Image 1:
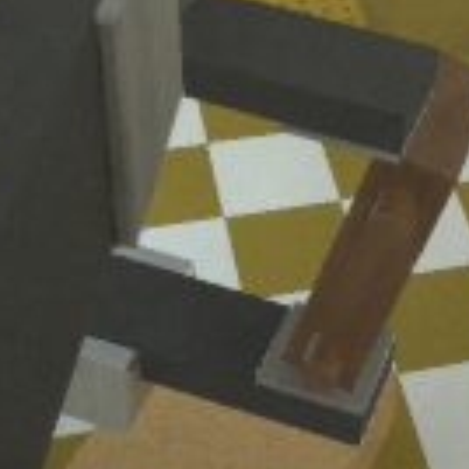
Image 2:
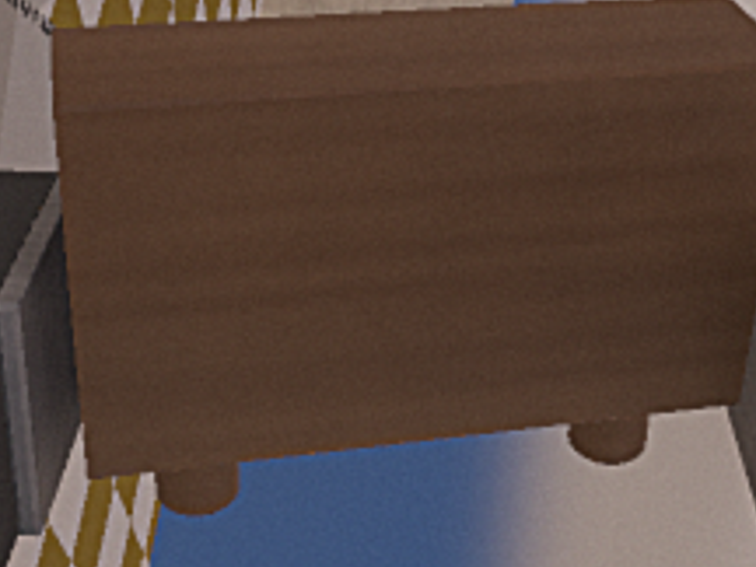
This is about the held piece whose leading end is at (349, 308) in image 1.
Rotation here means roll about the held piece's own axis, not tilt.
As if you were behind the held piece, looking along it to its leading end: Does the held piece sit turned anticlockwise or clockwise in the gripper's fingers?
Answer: anticlockwise
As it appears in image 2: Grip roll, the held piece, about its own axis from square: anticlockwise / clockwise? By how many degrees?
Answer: anticlockwise, 13.6°
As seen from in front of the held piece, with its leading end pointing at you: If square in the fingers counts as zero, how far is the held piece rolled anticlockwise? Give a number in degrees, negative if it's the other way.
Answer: -13.6
